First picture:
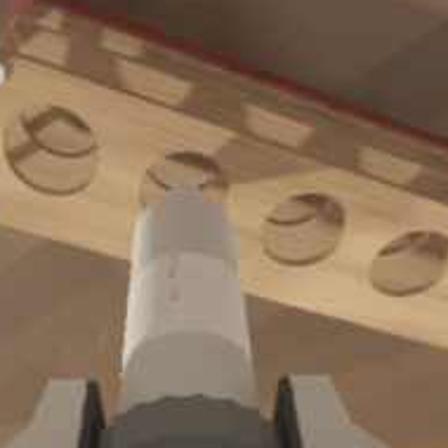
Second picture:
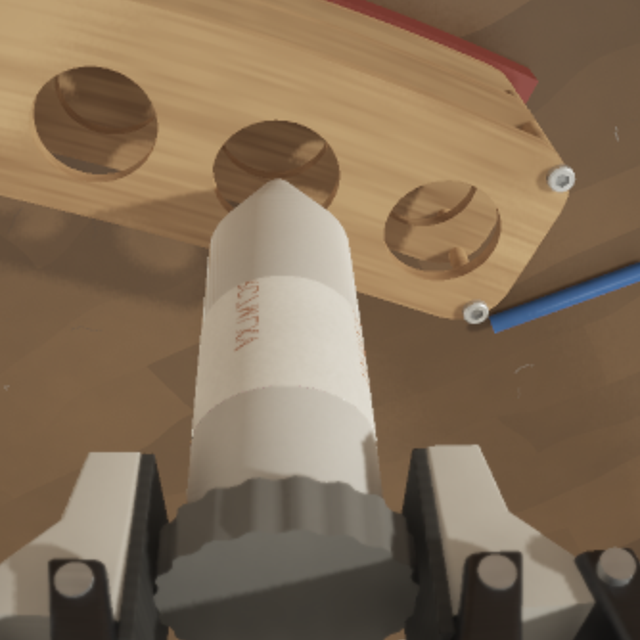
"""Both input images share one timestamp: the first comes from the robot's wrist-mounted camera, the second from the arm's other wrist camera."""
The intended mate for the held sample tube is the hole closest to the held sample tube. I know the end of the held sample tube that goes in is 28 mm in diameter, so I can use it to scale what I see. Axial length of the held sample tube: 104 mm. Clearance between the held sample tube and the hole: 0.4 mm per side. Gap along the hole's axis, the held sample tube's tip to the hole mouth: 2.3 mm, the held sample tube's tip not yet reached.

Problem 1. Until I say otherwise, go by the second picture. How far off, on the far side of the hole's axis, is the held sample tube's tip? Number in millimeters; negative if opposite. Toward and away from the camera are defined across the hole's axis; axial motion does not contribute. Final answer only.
2.6
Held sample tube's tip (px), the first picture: (183, 191)
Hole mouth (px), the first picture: (184, 194)
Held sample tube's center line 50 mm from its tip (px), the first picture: (185, 295)
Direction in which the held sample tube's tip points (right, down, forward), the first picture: [0.01, -0.72, 0.69]
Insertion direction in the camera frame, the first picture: [0.01, -0.72, 0.69]
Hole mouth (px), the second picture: (276, 177)
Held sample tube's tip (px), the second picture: (277, 192)
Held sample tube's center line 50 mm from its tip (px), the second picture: (281, 336)
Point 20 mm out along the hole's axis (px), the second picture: (277, 224)
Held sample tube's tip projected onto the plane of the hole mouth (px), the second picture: (277, 187)
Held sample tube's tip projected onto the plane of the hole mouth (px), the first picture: (183, 187)
